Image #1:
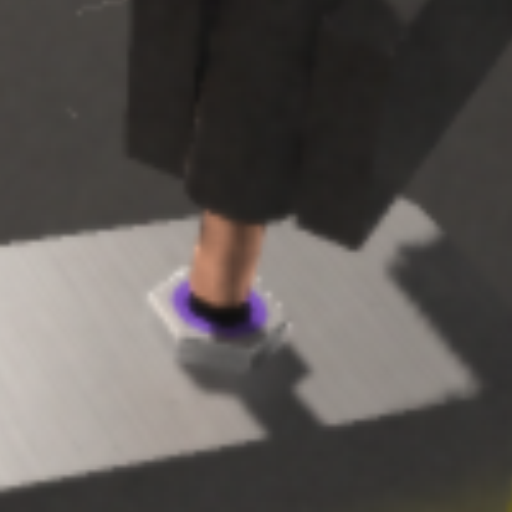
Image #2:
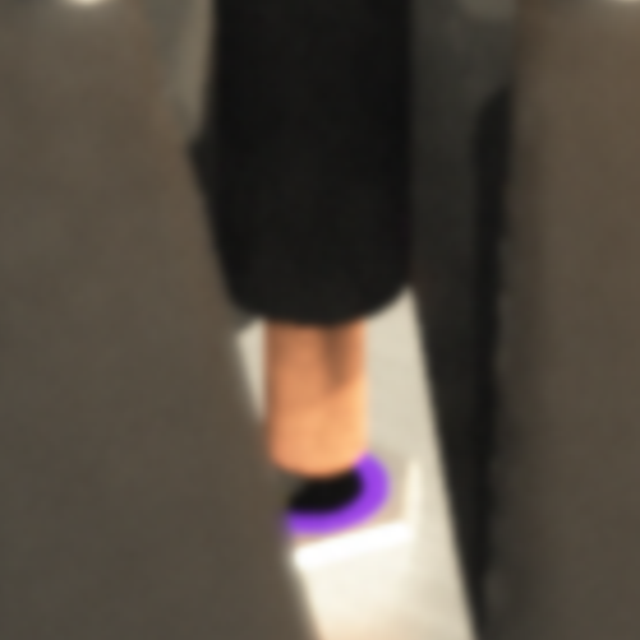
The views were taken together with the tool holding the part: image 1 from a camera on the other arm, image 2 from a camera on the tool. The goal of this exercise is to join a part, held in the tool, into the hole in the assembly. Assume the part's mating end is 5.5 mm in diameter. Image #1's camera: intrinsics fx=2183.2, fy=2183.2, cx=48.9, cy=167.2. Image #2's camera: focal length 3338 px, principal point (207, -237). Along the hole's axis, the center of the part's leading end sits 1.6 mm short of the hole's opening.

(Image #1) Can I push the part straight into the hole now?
Yes. It's lined up and straight, so push it straight in.
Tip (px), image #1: (218, 293)
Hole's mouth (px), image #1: (219, 306)
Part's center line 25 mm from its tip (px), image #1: (274, 47)
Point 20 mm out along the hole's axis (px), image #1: (263, 115)
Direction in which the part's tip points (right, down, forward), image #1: [-0.14, 0.82, 0.55]
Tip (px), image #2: (315, 455)
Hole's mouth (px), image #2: (310, 485)
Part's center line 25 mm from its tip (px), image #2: (312, 34)
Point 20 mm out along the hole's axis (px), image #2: (308, 154)
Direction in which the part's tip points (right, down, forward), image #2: [0.02, 0.92, 0.39]
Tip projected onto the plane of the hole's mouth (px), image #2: (315, 480)
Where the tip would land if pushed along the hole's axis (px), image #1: (214, 307)
